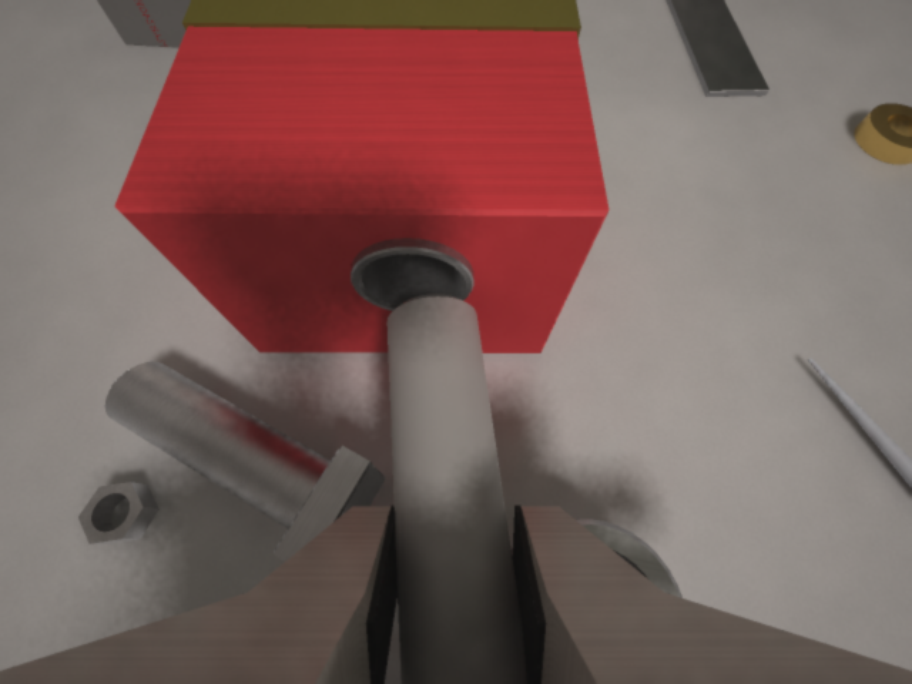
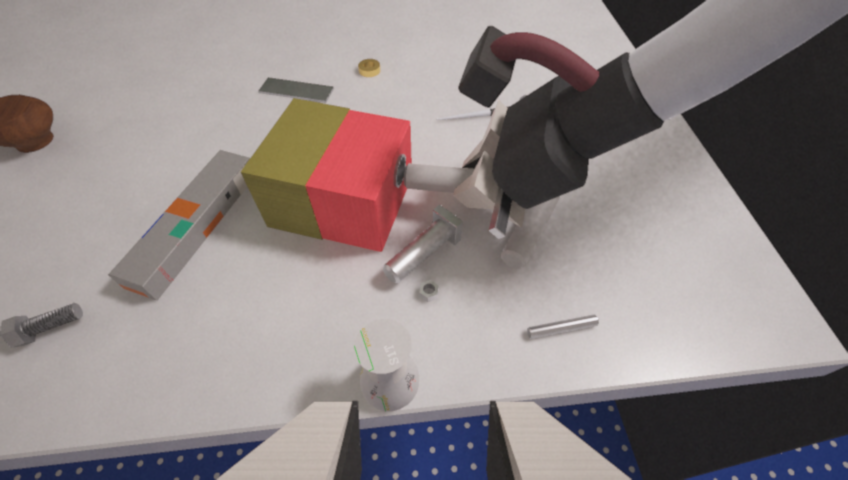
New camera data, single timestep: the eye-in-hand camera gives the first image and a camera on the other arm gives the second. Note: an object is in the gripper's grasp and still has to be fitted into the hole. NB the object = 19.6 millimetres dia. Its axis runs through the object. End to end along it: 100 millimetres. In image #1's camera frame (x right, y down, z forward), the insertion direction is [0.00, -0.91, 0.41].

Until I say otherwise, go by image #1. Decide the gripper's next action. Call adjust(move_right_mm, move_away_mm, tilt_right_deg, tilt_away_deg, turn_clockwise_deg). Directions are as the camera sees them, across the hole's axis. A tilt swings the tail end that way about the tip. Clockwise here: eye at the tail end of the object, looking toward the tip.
adjust(-4.2, -8.0, -6, 3, 0)
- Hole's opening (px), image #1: x=412, y=285
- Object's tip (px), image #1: x=431, y=313
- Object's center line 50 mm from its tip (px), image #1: x=455, y=567
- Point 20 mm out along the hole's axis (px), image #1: x=408, y=378
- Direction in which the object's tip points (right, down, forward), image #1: [-0.10, -0.89, 0.45]
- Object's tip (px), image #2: x=405, y=175
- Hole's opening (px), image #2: x=401, y=171
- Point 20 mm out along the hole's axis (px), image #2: x=427, y=176
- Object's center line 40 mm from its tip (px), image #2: x=457, y=180
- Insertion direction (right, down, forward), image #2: [-0.96, -0.22, 0.15]
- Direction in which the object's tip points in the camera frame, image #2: [-0.99, -0.11, 0.13]
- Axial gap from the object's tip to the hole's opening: 2.0 mm
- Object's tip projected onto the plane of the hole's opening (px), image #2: x=403, y=175
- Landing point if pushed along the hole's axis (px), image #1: x=431, y=305
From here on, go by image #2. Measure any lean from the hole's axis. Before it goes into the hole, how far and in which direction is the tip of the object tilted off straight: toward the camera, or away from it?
2° toward the camera
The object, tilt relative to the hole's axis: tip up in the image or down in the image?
Down
